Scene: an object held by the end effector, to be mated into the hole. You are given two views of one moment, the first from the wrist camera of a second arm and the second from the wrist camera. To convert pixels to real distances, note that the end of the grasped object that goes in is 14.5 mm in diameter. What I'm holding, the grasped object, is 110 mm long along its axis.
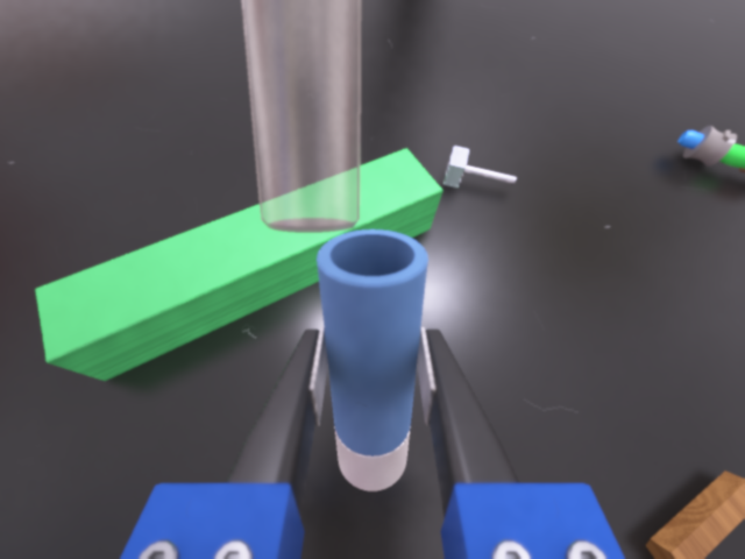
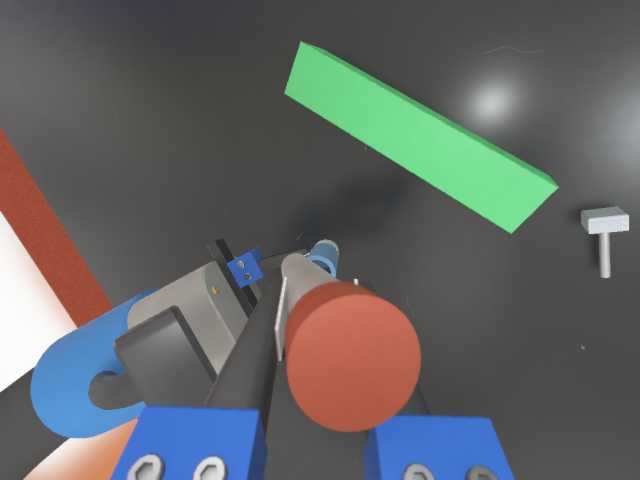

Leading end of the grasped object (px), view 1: [311, 224]
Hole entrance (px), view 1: [372, 253]
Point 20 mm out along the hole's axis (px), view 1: [372, 134]
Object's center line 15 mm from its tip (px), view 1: [307, 114]
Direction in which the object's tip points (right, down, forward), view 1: [-0.02, 0.95, 0.33]
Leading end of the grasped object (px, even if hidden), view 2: [295, 267]
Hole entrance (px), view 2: [316, 274]
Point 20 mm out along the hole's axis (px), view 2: [312, 284]
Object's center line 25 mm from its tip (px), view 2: [299, 274]
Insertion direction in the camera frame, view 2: [0.09, -0.12, 0.99]
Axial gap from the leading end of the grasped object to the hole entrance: 8 mm
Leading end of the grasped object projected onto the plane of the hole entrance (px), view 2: [298, 264]
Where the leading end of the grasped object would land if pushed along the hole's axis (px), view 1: [316, 271]

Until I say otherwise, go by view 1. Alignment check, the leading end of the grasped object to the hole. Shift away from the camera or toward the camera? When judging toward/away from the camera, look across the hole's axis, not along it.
Away

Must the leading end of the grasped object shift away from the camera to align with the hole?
Yes

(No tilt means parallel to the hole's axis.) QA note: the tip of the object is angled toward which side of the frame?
Left

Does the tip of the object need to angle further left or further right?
Further right

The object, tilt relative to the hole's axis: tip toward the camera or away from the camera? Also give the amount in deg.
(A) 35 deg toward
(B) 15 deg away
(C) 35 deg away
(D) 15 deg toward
D

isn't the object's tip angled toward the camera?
yes
